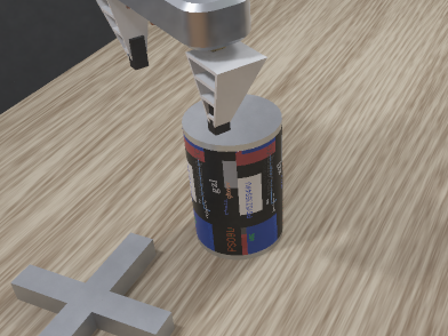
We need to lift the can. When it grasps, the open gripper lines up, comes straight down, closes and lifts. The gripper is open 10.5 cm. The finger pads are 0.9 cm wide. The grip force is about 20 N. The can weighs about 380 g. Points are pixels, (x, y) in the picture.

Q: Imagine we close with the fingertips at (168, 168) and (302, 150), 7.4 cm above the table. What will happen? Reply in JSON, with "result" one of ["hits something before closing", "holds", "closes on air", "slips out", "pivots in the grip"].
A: {"result": "holds"}
